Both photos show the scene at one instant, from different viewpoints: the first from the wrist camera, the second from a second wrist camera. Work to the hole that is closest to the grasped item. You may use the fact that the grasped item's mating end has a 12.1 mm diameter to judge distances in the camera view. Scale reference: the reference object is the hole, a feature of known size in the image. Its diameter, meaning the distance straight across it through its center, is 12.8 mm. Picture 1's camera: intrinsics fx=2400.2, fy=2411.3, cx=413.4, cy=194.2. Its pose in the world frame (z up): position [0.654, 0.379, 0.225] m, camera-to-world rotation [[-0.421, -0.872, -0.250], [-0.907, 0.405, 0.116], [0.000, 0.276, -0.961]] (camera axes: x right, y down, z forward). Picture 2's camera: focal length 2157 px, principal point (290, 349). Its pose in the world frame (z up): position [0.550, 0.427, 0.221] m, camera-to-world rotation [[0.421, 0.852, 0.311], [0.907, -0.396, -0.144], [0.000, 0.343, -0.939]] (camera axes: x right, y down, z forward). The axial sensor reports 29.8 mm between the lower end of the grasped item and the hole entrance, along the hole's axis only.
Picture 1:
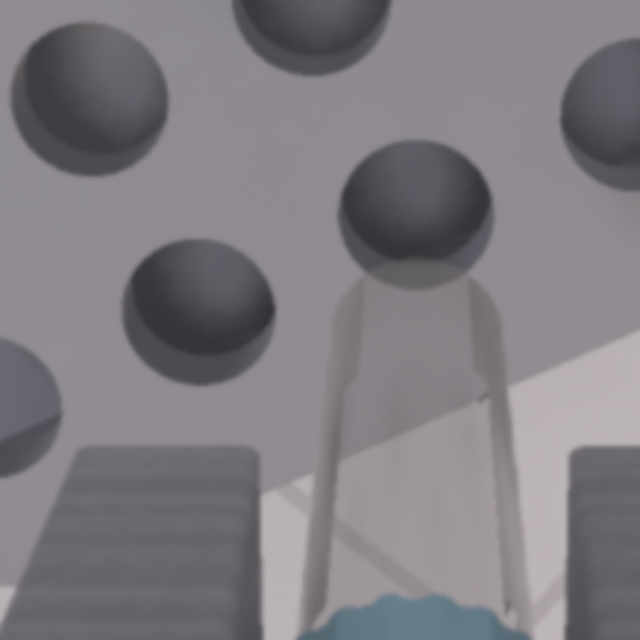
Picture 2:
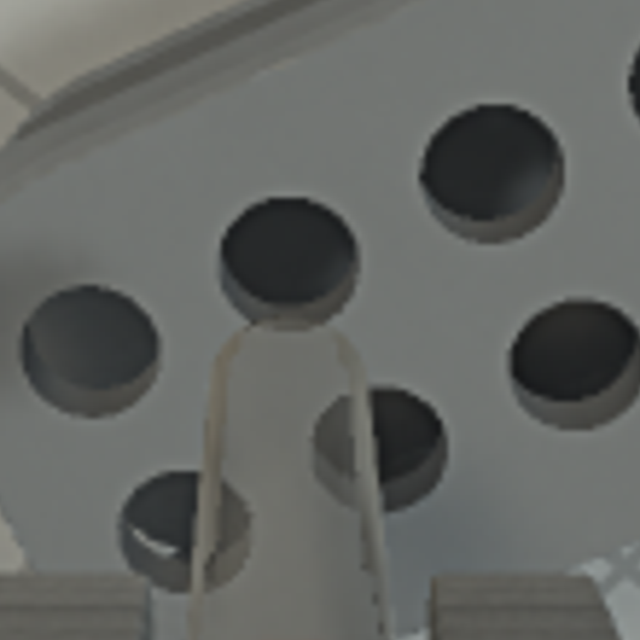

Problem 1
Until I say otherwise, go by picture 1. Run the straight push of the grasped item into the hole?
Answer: Yes. It's lined up and straight, so push it straight in.
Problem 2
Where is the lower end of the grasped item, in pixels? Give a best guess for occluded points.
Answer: (416, 337)
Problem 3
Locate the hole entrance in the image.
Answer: (416, 215)
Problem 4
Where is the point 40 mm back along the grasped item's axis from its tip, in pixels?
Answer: (415, 589)
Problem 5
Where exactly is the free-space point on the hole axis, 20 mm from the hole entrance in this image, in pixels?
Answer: (416, 293)
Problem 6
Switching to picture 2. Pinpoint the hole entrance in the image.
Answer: (288, 265)
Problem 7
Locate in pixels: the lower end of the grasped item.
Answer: (288, 385)
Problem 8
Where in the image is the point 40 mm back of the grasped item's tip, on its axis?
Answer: (289, 629)
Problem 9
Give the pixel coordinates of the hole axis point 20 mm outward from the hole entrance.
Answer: (288, 341)
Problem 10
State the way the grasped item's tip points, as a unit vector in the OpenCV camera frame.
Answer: [0.00, -0.34, 0.94]
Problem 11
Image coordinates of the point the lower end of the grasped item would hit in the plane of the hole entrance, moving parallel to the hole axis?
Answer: (288, 265)
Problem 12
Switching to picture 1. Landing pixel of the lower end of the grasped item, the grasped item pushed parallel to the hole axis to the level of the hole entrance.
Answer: (416, 215)
